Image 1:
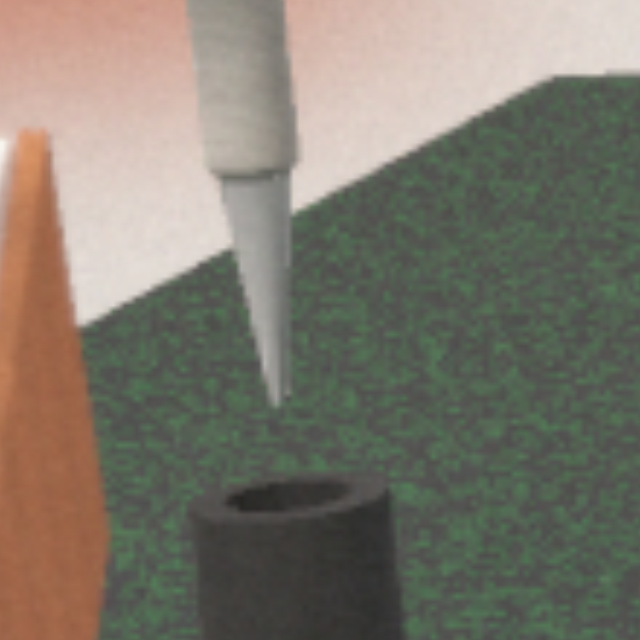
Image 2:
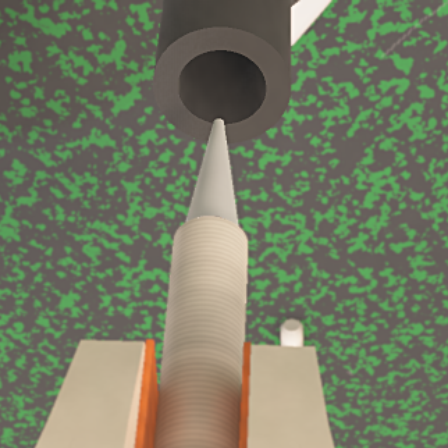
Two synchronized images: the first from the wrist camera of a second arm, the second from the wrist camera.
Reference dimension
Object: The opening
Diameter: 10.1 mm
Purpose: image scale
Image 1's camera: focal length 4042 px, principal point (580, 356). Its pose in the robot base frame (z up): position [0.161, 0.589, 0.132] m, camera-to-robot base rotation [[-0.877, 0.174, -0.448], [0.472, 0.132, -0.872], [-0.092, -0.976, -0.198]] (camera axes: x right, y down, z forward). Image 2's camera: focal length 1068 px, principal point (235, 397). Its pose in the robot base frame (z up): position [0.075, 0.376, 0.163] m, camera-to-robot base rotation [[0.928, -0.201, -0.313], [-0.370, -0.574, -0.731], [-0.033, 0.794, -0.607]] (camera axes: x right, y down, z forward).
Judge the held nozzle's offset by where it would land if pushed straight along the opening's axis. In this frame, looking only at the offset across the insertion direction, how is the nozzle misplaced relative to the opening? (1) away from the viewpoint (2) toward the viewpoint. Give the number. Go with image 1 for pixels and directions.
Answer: 2
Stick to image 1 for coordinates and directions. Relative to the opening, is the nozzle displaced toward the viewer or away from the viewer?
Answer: Toward the viewer
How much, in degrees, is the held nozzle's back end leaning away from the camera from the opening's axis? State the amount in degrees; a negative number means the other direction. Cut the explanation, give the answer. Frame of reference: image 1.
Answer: 0.0
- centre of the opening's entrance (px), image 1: (288, 495)
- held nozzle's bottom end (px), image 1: (279, 402)
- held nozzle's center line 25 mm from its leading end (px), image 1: (243, 79)
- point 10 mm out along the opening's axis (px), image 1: (274, 369)
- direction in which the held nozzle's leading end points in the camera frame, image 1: [0.09, 0.98, 0.20]
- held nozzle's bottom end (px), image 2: (218, 123)
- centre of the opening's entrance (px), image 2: (222, 88)
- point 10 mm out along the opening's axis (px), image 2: (218, 145)
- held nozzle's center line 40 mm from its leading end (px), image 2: (198, 421)
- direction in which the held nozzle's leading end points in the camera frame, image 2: [0.03, -0.79, 0.61]
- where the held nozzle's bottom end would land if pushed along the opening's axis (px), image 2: (221, 79)
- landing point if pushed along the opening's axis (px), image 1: (289, 499)
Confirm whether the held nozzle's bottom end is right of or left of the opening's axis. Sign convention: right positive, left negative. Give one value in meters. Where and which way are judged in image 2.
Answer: -0.0001
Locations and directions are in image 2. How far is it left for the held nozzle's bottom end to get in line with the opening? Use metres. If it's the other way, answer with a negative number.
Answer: -0.0001
